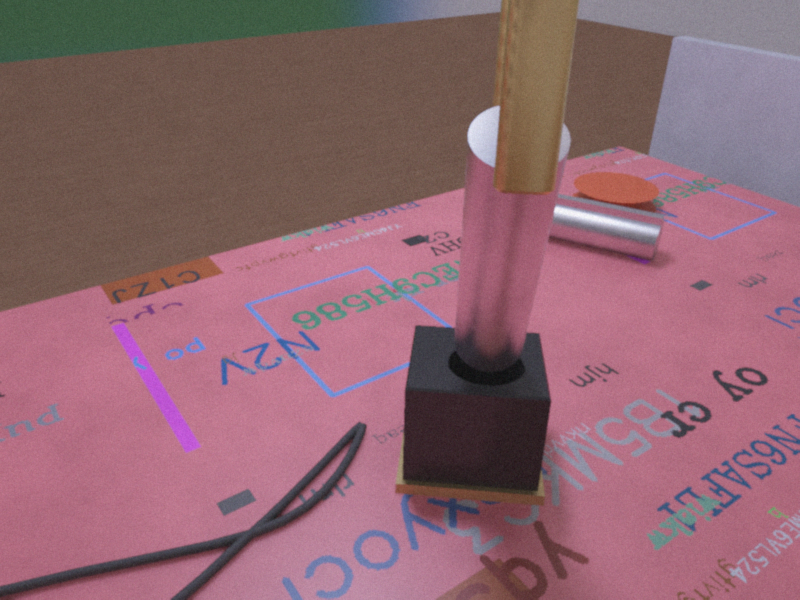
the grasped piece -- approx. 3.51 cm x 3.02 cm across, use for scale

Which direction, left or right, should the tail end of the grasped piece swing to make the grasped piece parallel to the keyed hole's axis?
left

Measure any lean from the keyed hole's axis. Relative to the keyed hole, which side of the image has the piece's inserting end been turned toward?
Left

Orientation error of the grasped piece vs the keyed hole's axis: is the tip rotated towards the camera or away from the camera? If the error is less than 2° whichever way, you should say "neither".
away

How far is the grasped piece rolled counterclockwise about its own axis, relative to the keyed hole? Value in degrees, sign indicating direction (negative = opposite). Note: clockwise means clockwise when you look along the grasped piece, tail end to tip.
0

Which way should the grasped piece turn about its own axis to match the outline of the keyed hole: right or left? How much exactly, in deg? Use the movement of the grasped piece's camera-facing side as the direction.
0°

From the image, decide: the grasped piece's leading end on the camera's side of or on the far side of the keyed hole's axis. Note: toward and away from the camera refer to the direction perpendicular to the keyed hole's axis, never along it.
camera's side
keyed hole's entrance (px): (486, 363)
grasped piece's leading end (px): (488, 341)
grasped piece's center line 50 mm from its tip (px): (498, 272)
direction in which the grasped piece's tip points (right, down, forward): [0.03, 0.57, 0.82]
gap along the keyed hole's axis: 12.8 mm
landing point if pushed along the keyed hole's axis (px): (486, 366)
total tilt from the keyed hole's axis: 28°
